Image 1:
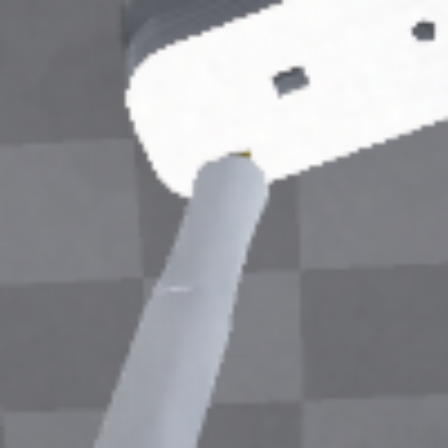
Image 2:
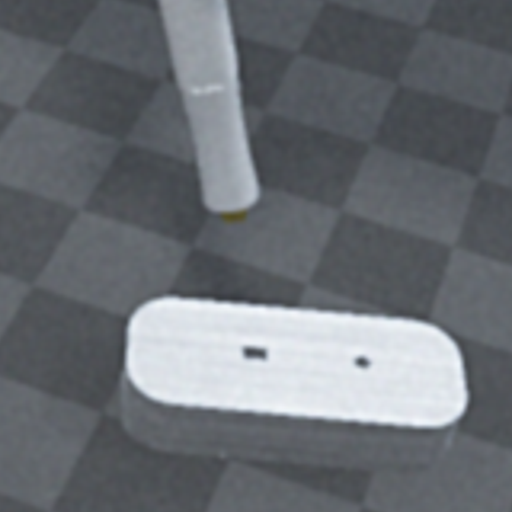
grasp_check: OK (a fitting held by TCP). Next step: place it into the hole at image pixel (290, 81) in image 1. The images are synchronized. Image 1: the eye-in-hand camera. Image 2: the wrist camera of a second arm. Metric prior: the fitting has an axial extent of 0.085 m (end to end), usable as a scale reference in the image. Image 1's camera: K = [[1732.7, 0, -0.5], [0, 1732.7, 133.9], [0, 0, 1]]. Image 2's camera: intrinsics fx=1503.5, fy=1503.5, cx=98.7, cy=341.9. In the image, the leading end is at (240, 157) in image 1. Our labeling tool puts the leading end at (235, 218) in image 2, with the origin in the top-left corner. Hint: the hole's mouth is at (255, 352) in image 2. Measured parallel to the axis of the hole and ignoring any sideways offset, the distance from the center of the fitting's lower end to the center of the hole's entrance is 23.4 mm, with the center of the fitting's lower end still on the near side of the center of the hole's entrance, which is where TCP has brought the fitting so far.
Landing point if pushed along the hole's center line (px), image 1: (228, 70)
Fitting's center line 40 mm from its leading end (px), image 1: (159, 404)
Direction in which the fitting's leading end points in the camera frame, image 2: [0.21, 0.64, 0.74]

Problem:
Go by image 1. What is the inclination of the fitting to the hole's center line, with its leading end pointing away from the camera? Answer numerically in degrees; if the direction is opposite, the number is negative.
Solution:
-6

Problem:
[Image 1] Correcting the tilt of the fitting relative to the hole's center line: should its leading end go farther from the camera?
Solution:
Yes

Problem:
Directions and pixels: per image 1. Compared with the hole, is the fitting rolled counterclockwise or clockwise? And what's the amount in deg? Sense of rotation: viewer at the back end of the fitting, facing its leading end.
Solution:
Unclear from this view: probably between 15° clockwise and 24° counterclockwise. A closer look or another angle would help.

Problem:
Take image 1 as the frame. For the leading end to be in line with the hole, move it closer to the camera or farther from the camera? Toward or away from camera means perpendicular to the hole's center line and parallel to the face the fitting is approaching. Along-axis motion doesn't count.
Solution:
Farther

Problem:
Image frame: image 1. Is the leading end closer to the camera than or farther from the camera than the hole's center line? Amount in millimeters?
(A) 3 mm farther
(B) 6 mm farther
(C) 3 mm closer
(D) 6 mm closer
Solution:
C
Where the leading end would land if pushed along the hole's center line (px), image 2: (214, 328)
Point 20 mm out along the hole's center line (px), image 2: (276, 259)

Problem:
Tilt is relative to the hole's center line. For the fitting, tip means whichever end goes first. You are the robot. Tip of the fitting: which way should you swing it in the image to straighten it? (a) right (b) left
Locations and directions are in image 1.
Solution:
b

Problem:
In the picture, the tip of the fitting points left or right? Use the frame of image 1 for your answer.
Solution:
right
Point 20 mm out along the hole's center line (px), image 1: (306, 154)
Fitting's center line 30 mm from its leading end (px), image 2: (203, 56)
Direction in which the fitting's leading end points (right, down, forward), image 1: [0.29, -0.55, 0.78]

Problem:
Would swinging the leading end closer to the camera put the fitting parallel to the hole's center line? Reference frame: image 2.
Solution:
Yes

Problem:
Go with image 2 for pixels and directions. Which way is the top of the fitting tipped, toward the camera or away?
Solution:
toward
